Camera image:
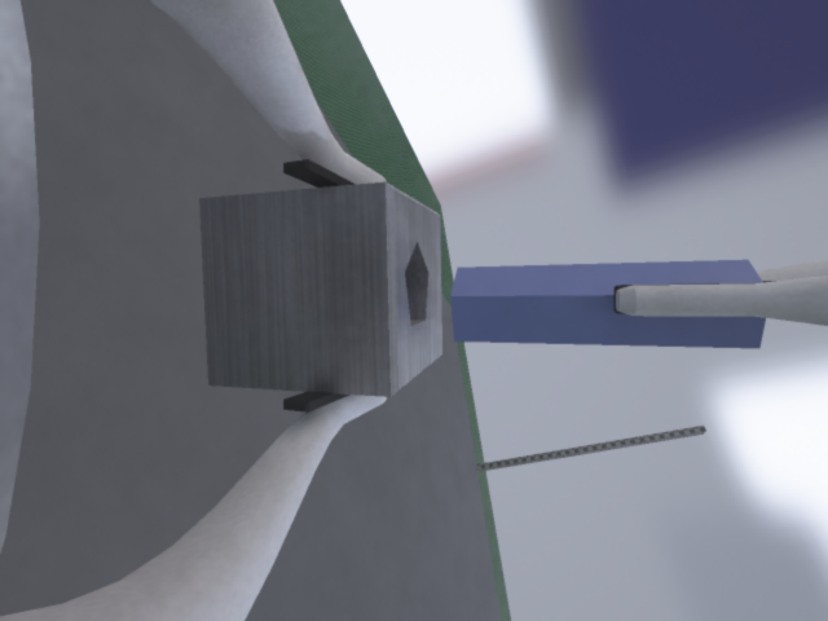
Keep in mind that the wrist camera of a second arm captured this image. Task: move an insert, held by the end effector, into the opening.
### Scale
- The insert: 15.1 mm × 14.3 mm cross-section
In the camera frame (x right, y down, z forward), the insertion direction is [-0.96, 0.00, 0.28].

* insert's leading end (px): [458, 306]
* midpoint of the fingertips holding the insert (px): [607, 296]
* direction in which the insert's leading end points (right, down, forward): [-0.96, 0.00, 0.28]
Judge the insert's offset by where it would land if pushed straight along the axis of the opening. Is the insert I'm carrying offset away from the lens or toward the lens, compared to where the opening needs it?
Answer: It's offset away from the lens.
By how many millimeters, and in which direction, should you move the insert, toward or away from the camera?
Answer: 10.6 mm toward the camera
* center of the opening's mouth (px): [418, 286]
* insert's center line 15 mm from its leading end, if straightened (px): [535, 306]
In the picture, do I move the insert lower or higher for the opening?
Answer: Move it higher in the picture.
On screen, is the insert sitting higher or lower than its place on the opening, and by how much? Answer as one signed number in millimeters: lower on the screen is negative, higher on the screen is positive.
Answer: -3.9 mm
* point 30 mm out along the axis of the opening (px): [596, 284]
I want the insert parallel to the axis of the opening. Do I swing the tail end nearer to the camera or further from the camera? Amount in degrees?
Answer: 0 degrees
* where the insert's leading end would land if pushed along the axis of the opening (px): [432, 306]
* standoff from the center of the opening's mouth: 0.53 cm
